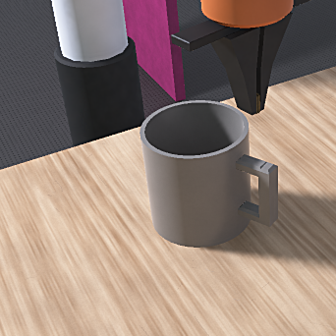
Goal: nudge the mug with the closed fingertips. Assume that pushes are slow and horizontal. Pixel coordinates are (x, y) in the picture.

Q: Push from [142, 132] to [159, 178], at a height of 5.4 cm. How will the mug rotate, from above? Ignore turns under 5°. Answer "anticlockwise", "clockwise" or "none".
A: anticlockwise
